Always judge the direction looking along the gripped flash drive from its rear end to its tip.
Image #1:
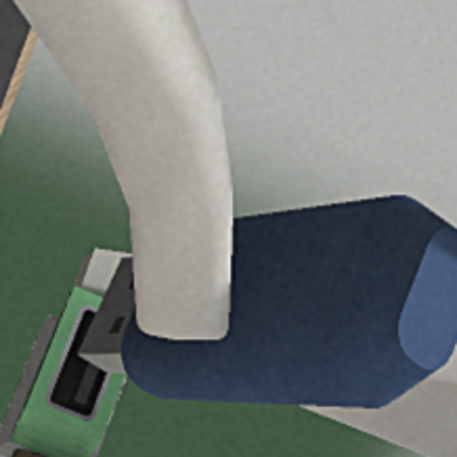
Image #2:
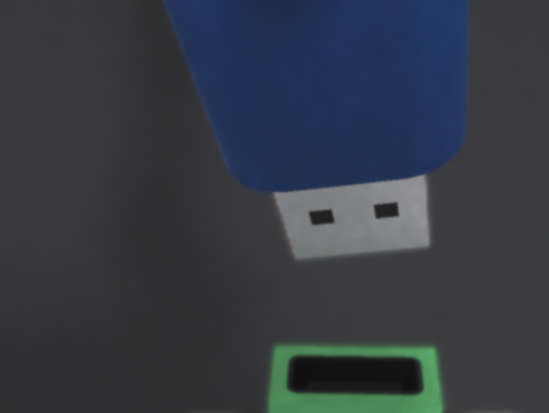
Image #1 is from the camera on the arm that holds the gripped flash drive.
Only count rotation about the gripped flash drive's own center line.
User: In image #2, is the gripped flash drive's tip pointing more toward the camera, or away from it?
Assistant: Away
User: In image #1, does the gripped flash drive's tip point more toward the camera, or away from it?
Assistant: Away
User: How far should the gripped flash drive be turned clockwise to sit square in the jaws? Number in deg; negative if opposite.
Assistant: -28
